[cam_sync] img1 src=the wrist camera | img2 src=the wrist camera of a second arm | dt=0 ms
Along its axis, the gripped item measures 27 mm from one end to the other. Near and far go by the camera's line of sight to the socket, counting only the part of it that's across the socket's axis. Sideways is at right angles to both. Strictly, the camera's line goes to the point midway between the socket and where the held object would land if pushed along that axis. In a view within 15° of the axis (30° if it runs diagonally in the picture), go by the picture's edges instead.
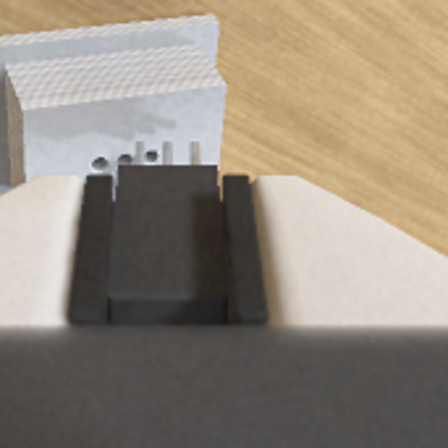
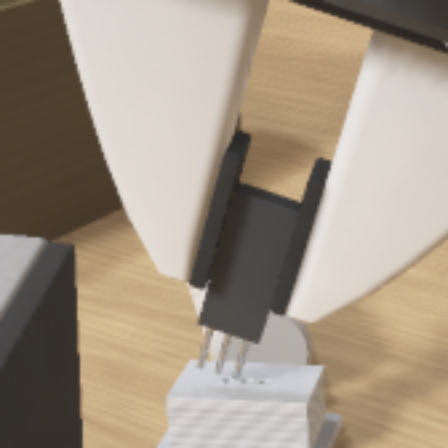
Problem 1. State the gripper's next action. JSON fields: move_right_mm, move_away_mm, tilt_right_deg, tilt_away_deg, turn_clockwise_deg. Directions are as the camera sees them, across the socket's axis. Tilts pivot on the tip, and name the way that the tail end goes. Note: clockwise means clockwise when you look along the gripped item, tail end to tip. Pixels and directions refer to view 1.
{"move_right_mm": -4.2, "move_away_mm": 1.0, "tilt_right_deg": 13, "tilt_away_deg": 15, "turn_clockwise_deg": 2}

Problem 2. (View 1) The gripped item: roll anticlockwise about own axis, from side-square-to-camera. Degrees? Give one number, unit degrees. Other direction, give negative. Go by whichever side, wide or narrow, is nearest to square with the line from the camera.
0

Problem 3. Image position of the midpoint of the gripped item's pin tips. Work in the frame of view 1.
(167,145)

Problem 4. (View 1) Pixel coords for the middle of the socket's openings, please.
(125,161)

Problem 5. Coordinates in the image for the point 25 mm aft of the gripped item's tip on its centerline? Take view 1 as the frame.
(167,298)

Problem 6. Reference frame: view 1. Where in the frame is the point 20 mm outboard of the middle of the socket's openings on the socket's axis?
(193,298)

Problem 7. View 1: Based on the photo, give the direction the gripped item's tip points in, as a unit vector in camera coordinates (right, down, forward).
[0.00, -0.55, 0.84]

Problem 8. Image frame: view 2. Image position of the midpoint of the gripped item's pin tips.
(217,372)

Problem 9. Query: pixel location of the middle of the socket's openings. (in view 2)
(246,380)

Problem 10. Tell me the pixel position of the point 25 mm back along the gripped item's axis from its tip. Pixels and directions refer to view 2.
(263,212)

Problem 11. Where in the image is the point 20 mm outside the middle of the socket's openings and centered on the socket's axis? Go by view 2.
(241,240)

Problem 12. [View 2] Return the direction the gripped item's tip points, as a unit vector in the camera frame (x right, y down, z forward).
[-0.28, 0.78, 0.56]

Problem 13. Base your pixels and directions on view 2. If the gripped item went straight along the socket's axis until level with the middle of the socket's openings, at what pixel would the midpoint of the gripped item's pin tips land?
(218,386)

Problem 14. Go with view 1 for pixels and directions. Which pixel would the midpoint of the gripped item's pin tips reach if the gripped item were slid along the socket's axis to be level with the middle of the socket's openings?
(160,133)
